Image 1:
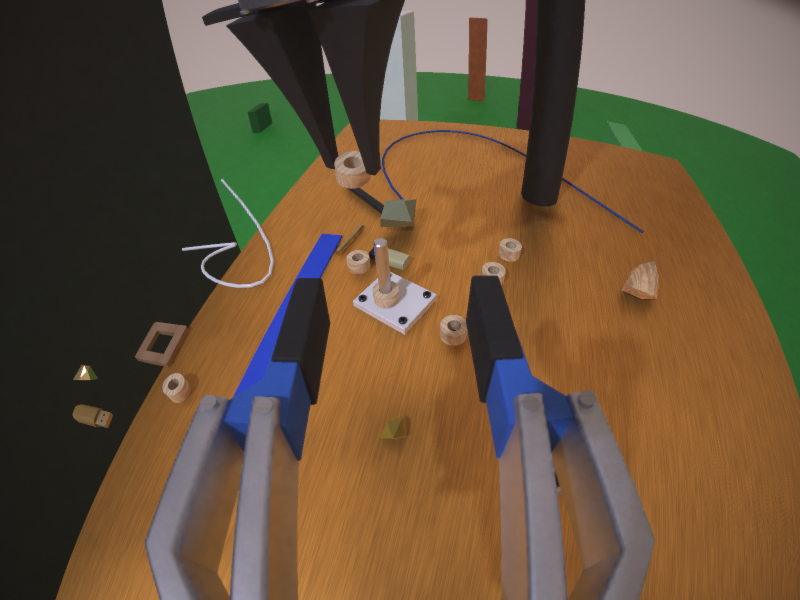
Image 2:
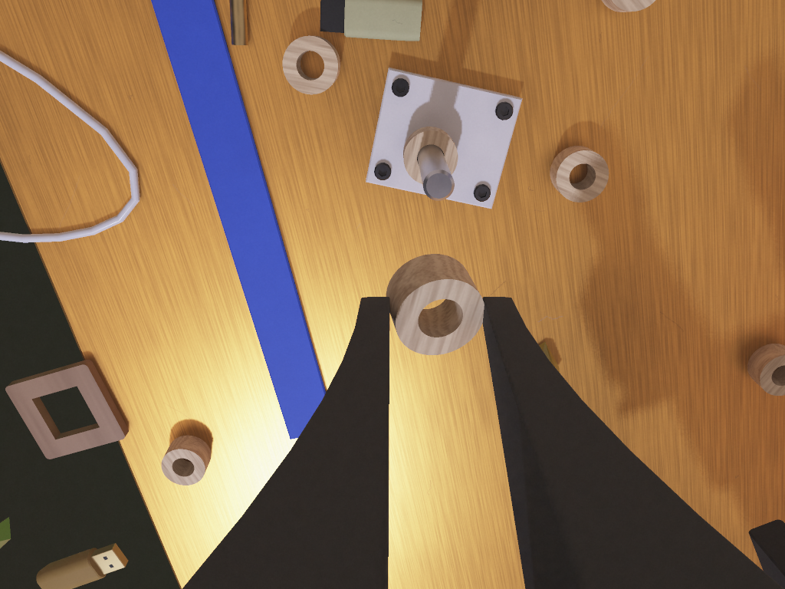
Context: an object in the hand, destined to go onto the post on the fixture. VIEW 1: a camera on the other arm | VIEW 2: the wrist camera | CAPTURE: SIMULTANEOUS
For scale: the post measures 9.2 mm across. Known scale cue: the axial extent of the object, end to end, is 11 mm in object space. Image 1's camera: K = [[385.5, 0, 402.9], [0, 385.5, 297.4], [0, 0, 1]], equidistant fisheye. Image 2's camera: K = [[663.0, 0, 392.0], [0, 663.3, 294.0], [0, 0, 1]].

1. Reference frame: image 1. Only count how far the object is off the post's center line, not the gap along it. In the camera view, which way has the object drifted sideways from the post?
To the left
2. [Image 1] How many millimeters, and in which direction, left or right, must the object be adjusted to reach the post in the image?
11.0 mm, right
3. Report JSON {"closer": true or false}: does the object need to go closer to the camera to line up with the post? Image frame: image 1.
{"closer": false}
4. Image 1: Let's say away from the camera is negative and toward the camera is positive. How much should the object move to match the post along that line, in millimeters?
-6.8 mm
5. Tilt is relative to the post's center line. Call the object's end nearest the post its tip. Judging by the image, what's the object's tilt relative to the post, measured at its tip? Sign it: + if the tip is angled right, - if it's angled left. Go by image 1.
-3°
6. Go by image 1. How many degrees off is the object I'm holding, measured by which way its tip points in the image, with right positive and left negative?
-3°
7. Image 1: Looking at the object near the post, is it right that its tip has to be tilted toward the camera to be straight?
Yes
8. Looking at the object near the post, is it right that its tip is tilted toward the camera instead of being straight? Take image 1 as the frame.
No
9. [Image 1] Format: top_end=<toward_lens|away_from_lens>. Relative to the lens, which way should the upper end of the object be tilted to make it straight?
top_end=away_from_lens
